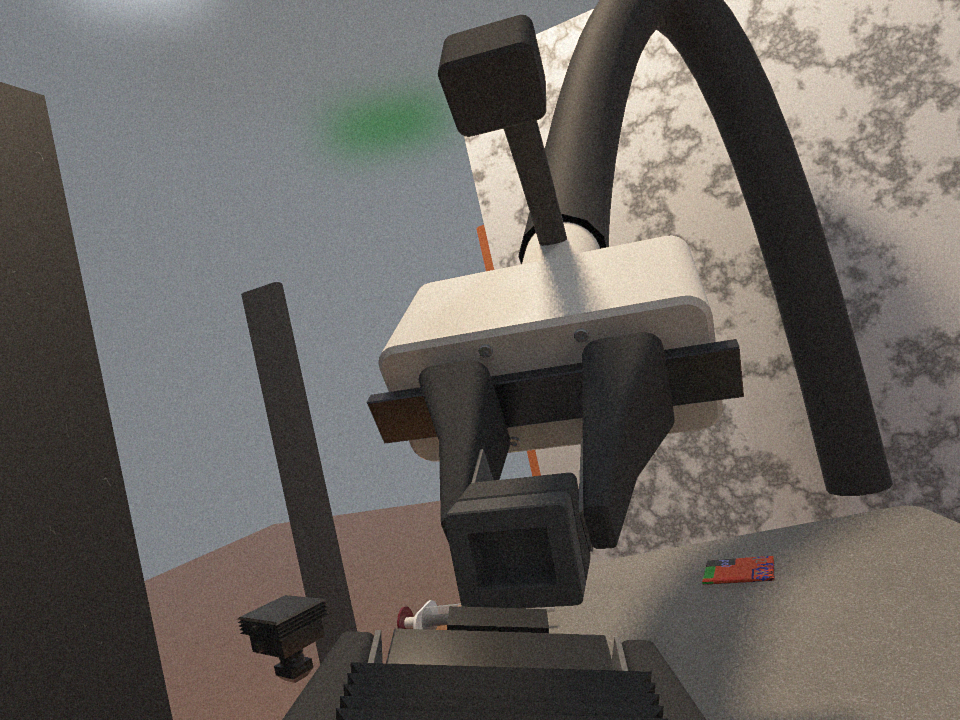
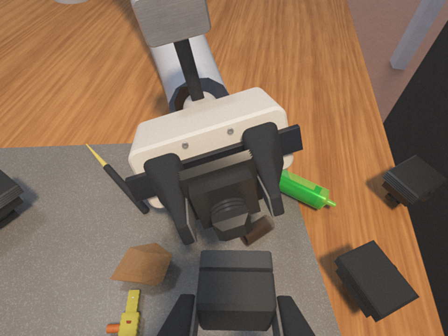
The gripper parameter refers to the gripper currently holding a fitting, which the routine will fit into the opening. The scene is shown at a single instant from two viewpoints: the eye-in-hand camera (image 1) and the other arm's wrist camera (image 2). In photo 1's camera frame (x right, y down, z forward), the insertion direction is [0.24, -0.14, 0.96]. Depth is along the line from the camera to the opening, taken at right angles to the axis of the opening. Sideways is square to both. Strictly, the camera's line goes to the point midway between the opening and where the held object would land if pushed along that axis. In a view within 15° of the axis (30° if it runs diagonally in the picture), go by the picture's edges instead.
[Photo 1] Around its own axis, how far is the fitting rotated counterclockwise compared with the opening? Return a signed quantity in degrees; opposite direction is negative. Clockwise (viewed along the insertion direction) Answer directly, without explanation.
-13
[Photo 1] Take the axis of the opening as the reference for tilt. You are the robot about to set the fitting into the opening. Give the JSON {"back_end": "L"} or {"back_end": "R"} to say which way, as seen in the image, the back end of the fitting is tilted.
{"back_end": "R"}
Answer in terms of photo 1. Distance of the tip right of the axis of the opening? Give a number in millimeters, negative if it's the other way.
+3
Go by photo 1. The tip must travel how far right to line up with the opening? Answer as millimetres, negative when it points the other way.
-3
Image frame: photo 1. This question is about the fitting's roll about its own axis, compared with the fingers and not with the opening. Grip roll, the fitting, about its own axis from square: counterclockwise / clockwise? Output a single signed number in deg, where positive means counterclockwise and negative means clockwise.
0
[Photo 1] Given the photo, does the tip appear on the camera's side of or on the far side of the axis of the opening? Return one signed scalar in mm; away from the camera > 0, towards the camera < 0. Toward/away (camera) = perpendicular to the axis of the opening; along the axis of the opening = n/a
+4
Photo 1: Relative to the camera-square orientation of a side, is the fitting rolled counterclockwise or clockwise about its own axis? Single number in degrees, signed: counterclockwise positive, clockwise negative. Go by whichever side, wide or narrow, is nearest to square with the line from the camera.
-2
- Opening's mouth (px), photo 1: (512, 559)
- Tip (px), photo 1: (496, 626)
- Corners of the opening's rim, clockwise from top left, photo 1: (467, 533), (546, 526), (557, 585), (478, 590)
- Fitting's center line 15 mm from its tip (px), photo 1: (497, 678)
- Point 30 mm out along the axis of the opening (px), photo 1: (480, 630)
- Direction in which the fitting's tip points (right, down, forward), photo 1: [0.01, -0.21, 0.98]
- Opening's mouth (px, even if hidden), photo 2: (235, 264)
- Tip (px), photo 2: (235, 233)
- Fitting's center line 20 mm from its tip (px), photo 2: (227, 206)
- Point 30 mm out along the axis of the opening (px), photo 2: (235, 211)
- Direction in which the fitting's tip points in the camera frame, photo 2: [0.20, 0.58, -0.79]
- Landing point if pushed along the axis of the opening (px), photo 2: (235, 269)
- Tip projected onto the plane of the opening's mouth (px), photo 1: (515, 579)
